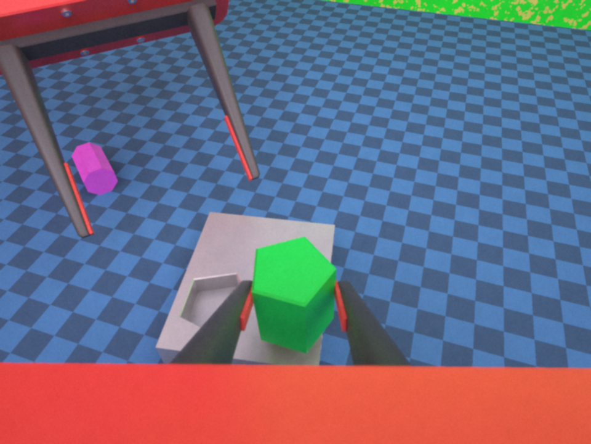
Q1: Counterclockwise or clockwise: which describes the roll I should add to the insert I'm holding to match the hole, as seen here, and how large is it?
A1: Clockwise, 8°.
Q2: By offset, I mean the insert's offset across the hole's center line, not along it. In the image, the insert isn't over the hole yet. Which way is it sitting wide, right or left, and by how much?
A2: Right, 35 mm
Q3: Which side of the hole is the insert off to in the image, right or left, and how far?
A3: Right, 35 mm
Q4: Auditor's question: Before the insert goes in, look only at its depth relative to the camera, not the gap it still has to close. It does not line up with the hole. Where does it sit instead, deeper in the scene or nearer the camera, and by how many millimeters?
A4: Nearer the camera, 24 mm
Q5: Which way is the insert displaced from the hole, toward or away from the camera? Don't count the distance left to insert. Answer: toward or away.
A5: toward
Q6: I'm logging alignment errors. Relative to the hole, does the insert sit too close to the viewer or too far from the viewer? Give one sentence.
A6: It sits too close to the viewer.
